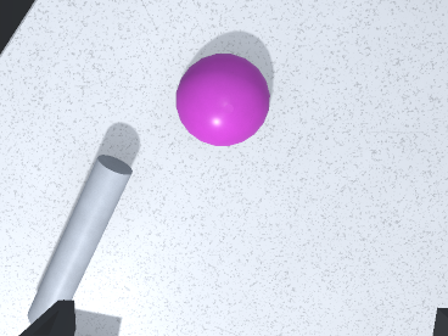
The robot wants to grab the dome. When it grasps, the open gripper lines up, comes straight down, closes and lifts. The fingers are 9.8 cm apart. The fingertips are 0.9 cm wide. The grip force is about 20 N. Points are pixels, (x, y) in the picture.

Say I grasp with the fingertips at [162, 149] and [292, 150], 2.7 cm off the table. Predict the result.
The fingers miss it, and close on air.
